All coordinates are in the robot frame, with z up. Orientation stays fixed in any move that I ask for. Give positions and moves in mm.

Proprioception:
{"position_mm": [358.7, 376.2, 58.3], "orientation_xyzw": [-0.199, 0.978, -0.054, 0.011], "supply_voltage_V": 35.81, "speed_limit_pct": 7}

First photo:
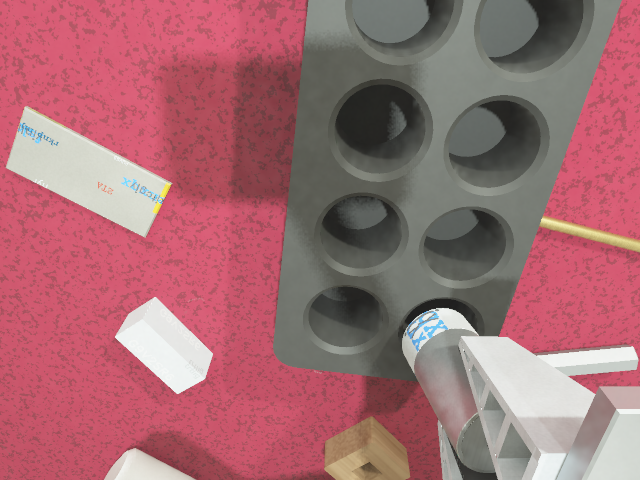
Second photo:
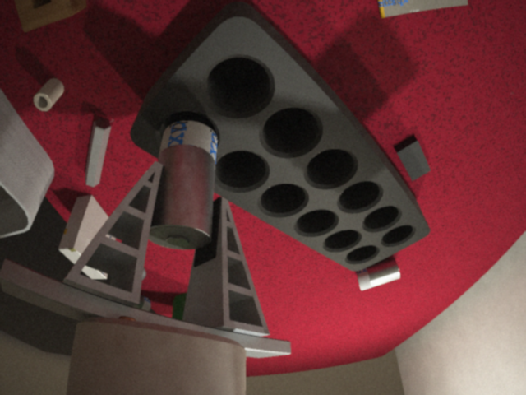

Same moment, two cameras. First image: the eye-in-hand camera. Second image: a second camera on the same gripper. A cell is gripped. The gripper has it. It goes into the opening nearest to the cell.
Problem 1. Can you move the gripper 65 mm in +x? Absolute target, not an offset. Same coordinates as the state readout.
[423.7, 376.2, 58.3]

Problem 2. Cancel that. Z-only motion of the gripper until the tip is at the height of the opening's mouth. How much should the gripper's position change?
[0.0, 0.0, -4.2]
